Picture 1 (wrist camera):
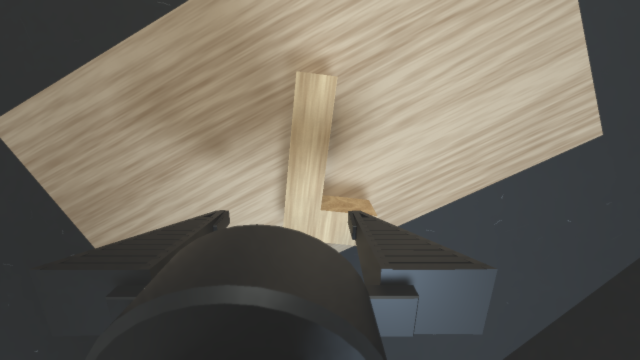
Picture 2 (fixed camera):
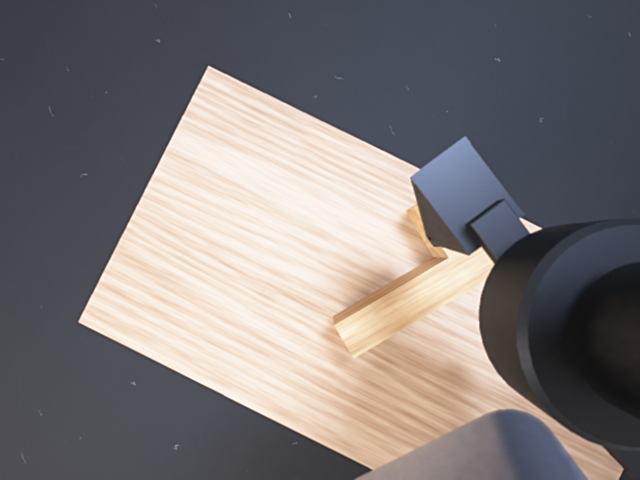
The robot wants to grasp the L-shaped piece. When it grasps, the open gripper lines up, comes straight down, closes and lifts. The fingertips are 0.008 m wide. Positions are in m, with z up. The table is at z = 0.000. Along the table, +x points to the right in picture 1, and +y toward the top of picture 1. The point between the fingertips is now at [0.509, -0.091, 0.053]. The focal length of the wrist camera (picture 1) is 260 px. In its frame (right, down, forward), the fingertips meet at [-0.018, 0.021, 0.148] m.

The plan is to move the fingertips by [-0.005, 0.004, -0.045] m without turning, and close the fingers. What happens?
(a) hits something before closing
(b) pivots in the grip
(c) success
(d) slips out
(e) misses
c
